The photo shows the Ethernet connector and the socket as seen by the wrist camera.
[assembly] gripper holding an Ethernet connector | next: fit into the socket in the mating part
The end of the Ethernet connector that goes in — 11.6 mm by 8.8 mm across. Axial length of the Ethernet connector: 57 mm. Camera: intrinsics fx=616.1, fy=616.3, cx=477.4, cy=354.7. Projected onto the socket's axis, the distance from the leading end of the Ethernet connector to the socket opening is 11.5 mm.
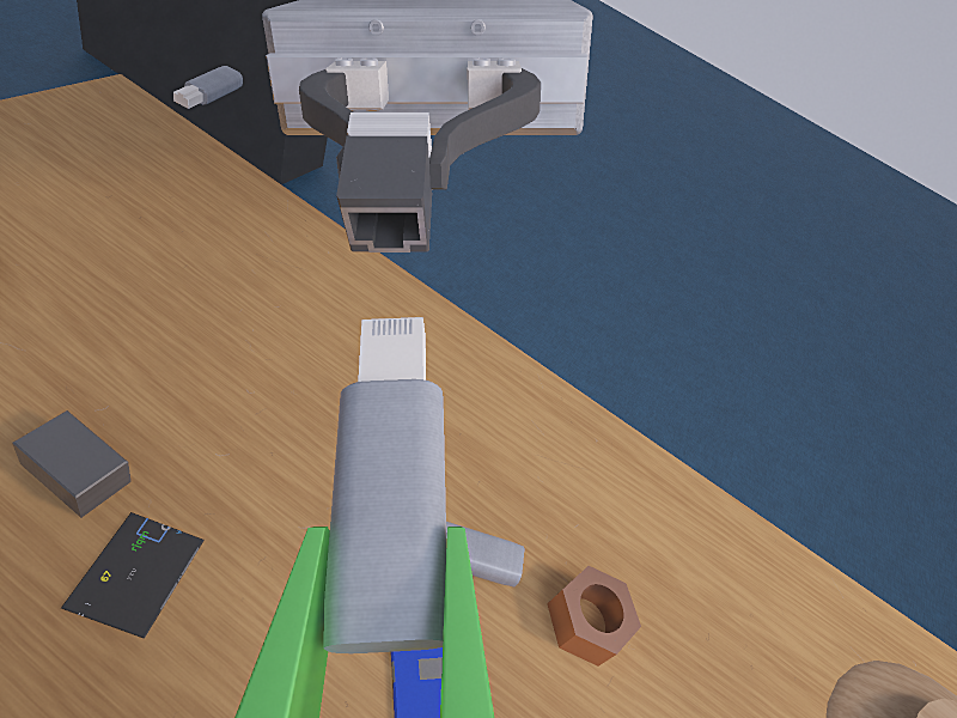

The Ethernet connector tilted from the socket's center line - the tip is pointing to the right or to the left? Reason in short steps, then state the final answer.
Tip at (394, 327)
50 mm back along its center line: (387, 597)
If it were straight, that would be at (371, 598)
The difference has a component of 16.2 px to the right
At about 6.62 px/mm, that's 16.2 / 6.62 = 2.4 mm
Its tail end leans asin(2.4 / 50) = 3° that way, so its tip points to the left
Answer: left
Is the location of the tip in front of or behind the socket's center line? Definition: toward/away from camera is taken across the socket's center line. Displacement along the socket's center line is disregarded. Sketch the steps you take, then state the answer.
Tip at (394, 327), socket at (385, 226)
Gap along the axis ≈ 11.5 mm
Pushed straight in, it lands at (398, 280)
Its miss has a component of 52.2 px away from the viewer
Scale that way ≈ 3.39 px/mm
Offset = 52.2 / 3.39 = 15.4 mm
Answer: behind
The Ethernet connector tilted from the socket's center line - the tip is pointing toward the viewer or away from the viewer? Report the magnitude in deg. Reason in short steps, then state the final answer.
If it were straight, the Ethernet connector would be seen about 56° from end-on
It's seen about 55° from end-on
Its tail end leans 56 - 55 = 1° toward the viewer, so its tip points away from the viewer
Answer: away, 1°
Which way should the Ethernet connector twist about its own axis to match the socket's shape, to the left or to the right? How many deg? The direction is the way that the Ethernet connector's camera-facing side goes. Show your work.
Across its tip, its midline runs from (364, 328) to (424, 326)
Matched to the socket, that would run from (364, 328) to (424, 326)
So it's rolled about 0°
Answer: 0°
